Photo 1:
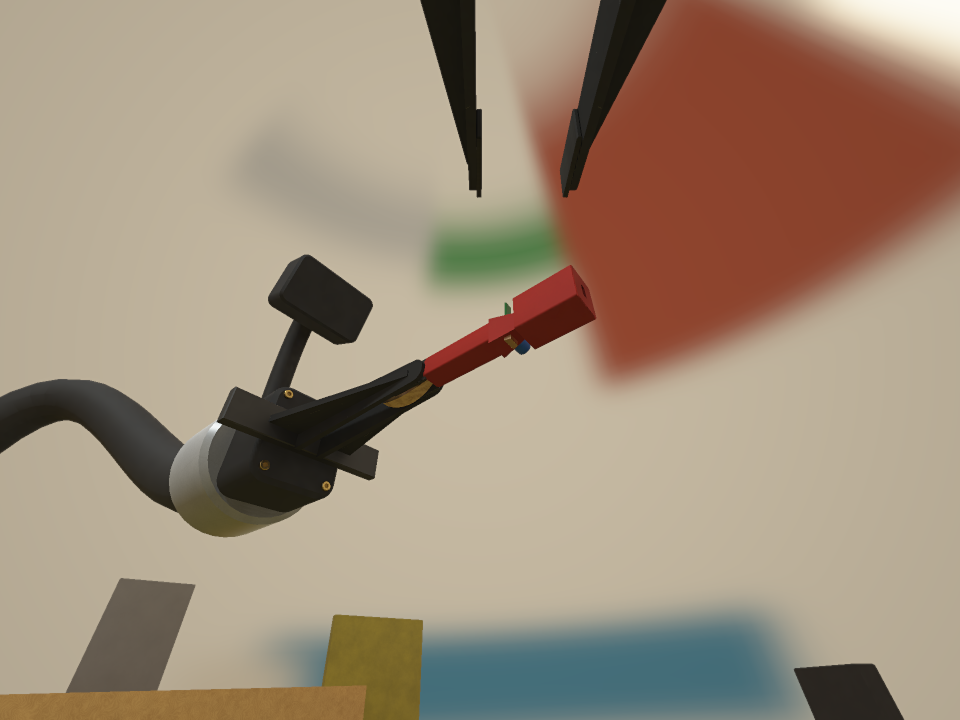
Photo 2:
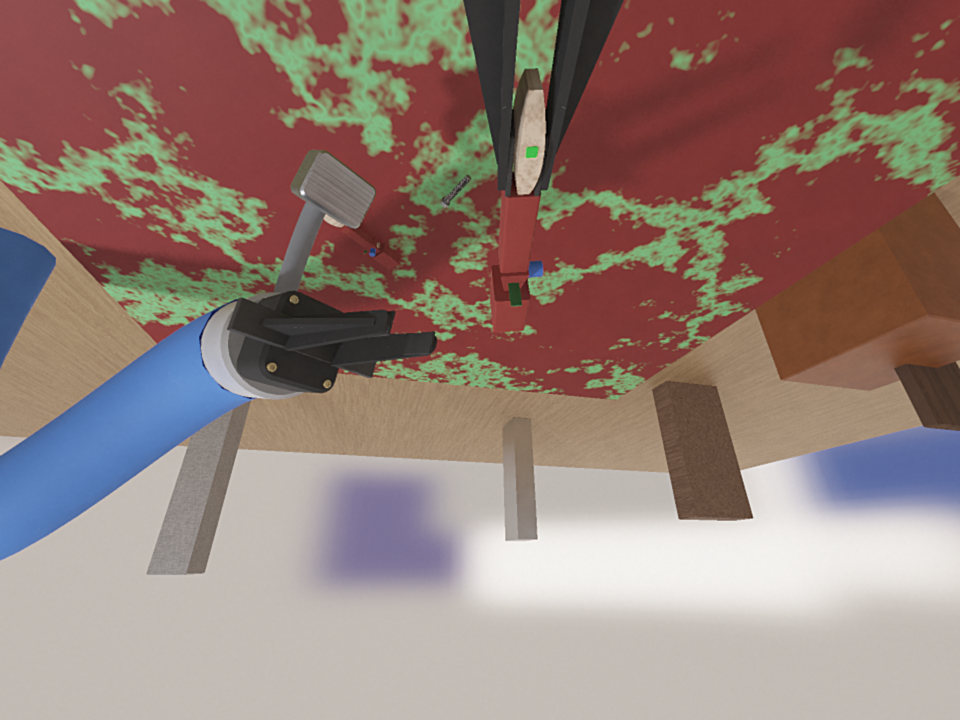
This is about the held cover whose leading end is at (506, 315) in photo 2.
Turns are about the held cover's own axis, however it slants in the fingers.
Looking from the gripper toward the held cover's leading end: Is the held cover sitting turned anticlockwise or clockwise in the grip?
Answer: anticlockwise
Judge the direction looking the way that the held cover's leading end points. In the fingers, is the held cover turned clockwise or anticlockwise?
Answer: anticlockwise
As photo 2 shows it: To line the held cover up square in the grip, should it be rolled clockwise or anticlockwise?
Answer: clockwise
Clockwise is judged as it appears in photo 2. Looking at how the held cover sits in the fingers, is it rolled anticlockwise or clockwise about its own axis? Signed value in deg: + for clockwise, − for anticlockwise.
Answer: -4
